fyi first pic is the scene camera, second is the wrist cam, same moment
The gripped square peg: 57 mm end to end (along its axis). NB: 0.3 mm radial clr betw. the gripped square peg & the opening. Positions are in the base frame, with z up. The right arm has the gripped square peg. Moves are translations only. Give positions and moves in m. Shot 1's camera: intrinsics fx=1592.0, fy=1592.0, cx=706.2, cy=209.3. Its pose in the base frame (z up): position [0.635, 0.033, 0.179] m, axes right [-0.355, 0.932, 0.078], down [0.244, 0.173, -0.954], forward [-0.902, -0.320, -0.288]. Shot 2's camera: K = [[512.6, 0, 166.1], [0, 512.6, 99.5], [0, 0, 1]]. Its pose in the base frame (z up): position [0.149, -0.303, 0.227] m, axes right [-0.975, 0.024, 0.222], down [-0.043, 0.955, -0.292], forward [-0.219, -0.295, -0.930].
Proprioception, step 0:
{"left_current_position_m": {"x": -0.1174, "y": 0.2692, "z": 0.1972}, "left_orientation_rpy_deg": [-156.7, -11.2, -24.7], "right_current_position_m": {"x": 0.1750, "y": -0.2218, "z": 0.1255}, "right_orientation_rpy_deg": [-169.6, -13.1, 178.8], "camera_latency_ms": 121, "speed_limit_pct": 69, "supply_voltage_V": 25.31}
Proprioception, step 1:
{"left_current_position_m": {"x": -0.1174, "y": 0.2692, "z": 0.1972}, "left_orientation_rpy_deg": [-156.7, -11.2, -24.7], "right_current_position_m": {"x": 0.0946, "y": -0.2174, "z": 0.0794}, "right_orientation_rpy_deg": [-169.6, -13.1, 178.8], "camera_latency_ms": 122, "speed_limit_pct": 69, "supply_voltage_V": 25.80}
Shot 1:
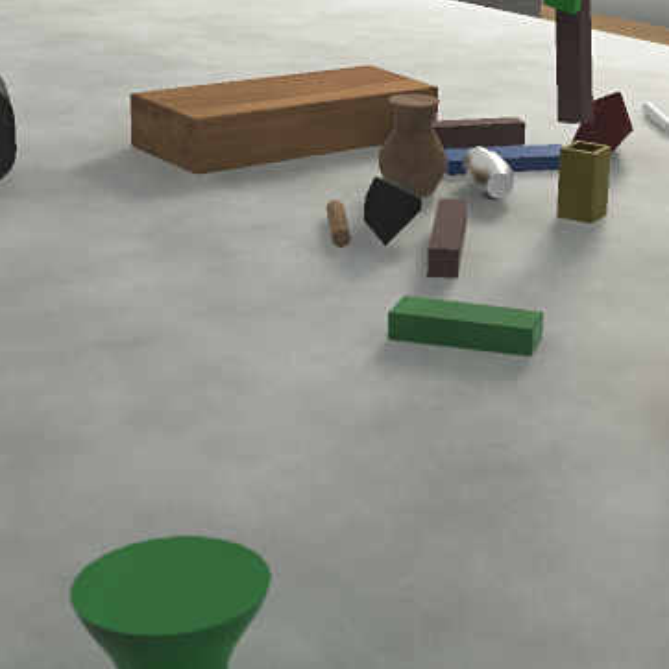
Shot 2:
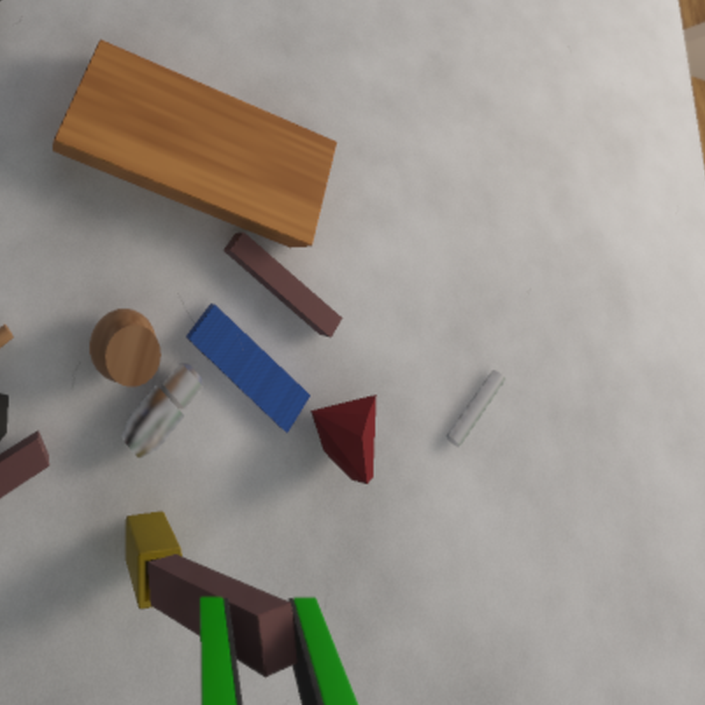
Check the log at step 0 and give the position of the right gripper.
{"x": 0.1750, "y": -0.2218, "z": 0.1255}
